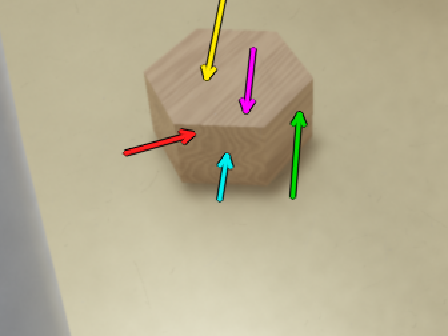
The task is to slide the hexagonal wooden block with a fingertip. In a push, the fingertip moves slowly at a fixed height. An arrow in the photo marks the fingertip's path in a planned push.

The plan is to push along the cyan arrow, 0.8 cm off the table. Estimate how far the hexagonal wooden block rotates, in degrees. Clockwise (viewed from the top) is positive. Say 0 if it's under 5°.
0
